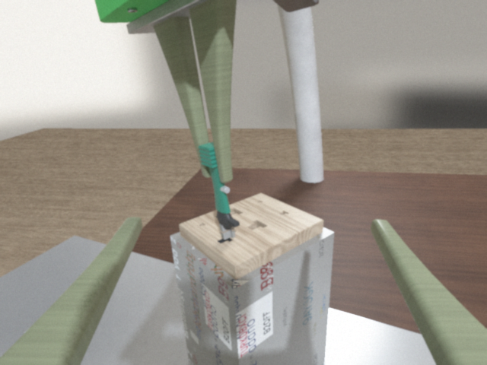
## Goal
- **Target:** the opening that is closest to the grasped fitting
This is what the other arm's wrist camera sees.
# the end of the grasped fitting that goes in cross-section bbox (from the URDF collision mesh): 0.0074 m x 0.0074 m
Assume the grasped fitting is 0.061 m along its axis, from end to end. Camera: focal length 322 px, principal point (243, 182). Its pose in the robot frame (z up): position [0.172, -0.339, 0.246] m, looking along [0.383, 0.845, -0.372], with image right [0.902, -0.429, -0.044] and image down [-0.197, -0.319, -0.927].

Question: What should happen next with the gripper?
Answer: Tilt the grasped fitting's back end 5 degrees right and 3 degrees closer to the camera, pivoting on its tip. Turn it 5 degrees counterclockwise, as seen from its back end. Move the grasped fitting 2.6 mm left and 2.4 mm closer to the camera. Then guide it straight in.

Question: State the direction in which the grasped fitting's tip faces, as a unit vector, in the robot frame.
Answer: [0.07, -0.07, -1.00]

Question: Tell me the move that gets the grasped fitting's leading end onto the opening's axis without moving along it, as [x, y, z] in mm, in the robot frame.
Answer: [-3.2, -1.3, 0.0]

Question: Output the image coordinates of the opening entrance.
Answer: (224, 239)

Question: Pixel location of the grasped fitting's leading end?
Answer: (227, 237)

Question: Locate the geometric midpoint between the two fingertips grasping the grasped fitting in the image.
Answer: (217, 178)

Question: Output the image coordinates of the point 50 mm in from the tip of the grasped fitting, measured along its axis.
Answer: (215, 163)

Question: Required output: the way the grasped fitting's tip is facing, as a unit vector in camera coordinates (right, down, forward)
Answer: [0.14, 0.93, 0.33]

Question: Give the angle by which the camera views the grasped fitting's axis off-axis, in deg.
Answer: 61 degrees

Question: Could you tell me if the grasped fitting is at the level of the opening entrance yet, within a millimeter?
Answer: Yes

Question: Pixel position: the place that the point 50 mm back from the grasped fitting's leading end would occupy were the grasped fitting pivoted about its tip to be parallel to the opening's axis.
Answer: (222, 163)

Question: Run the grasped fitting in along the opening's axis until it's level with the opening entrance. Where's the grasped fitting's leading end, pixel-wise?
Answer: (227, 237)
